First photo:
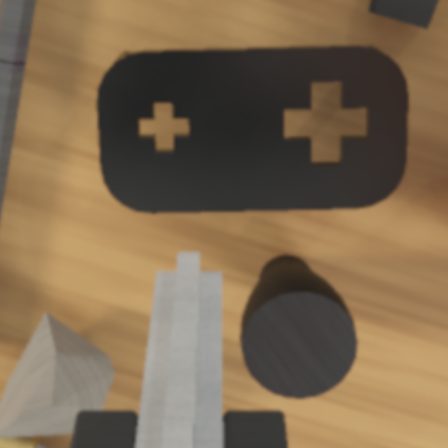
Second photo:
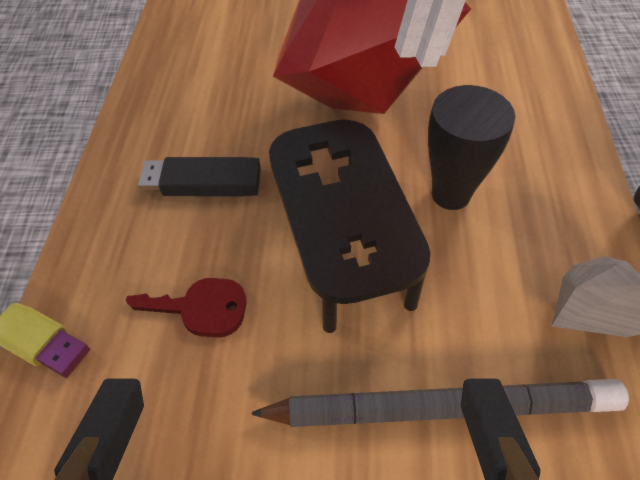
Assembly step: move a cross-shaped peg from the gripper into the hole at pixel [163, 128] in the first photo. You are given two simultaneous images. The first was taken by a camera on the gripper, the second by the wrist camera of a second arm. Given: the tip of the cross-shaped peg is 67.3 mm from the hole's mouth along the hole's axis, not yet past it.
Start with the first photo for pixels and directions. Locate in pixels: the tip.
x=189, y=279

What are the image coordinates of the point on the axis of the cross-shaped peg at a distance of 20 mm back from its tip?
x=185, y=340

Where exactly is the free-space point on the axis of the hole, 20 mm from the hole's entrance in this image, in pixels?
x=159, y=145

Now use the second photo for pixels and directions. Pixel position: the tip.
x=419, y=53

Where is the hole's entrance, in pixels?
x=359, y=249

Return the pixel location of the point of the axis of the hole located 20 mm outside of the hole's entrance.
x=362, y=212

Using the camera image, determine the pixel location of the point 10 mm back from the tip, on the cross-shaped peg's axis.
x=431, y=15

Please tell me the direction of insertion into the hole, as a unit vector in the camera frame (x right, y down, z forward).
[0.01, 0.58, 0.82]

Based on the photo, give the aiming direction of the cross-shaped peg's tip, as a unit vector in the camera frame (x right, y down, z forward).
[-0.14, 0.60, 0.79]

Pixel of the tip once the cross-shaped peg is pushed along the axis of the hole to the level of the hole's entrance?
x=394, y=221

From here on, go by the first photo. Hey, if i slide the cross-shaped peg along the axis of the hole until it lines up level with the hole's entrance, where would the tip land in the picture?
x=196, y=184

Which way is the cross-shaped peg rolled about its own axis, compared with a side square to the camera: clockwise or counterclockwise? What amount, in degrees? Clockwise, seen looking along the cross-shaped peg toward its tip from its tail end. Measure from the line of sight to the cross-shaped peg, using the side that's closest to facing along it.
3° counterclockwise

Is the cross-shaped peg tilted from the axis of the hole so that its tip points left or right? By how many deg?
0°

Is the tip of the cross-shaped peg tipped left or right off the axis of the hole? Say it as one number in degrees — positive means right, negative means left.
0

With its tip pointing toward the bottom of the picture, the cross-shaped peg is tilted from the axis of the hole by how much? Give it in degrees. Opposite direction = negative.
-9

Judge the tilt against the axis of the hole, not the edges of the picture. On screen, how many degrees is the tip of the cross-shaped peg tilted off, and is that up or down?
9°, up

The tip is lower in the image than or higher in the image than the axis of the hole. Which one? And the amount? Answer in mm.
14.7 mm lower

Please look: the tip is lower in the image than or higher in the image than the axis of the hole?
lower
